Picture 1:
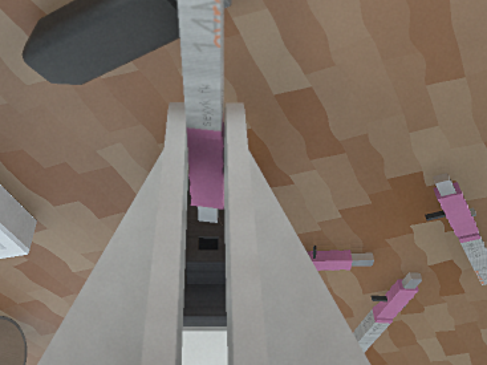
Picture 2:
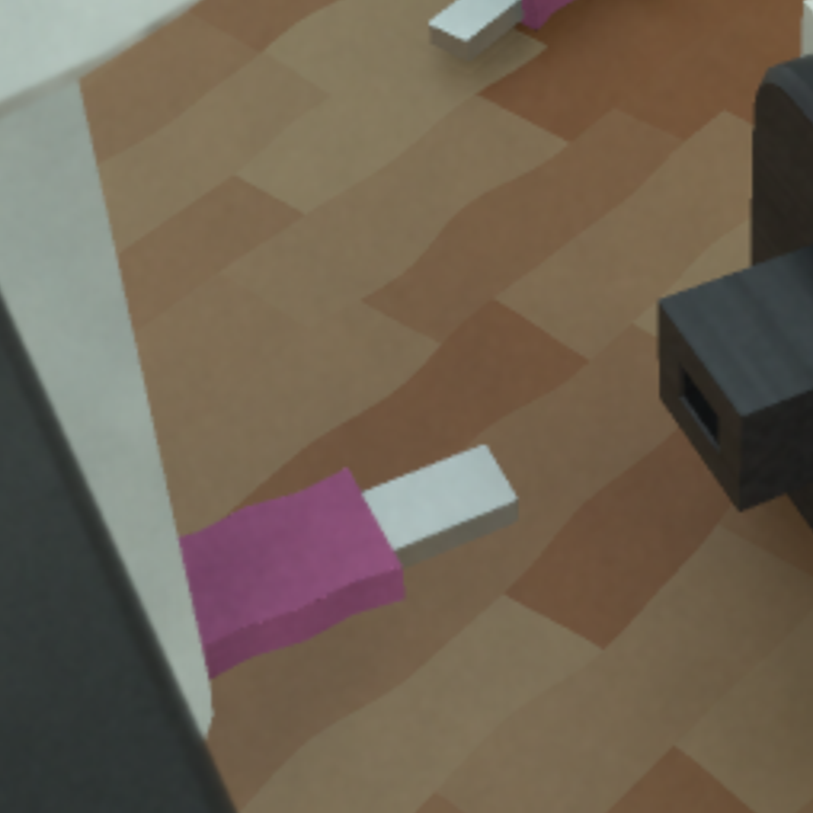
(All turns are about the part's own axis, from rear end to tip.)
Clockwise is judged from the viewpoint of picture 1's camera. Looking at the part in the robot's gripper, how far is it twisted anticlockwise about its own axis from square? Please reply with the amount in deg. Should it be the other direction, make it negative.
-7.4

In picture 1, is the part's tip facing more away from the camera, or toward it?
away

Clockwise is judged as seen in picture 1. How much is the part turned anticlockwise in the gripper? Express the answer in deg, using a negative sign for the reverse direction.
-7.4
